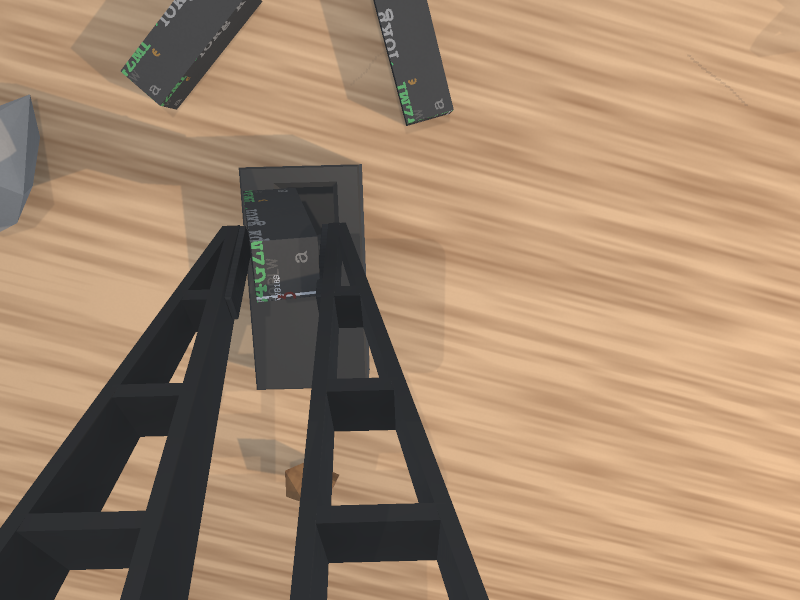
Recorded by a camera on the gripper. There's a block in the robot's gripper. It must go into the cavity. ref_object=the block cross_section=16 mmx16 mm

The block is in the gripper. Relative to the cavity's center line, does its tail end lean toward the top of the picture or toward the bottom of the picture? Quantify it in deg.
down, 12.0 deg
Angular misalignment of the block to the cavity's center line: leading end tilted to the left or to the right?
left
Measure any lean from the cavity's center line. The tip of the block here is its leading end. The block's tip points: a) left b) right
a
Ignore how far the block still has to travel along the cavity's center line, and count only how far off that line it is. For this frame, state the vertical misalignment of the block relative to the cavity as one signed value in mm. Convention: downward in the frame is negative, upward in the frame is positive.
+1.0 mm
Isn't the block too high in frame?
Yes
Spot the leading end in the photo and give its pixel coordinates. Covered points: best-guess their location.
(271, 214)
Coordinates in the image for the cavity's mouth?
(307, 214)
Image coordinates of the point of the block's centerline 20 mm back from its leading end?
(277, 234)
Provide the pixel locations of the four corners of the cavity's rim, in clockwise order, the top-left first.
(278, 188), (332, 186), (335, 240), (282, 241)
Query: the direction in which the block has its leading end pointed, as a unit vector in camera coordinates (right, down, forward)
[-0.26, -0.41, 0.87]
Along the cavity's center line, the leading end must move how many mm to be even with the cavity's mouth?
Unclear from nearly end-on: probably 0 to 20 mm. A look from the side would help.
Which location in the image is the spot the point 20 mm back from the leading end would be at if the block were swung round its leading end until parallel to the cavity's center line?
(257, 220)
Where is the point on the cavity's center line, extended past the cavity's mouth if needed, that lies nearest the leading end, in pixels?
(301, 217)
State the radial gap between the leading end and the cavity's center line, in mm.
9.5 mm
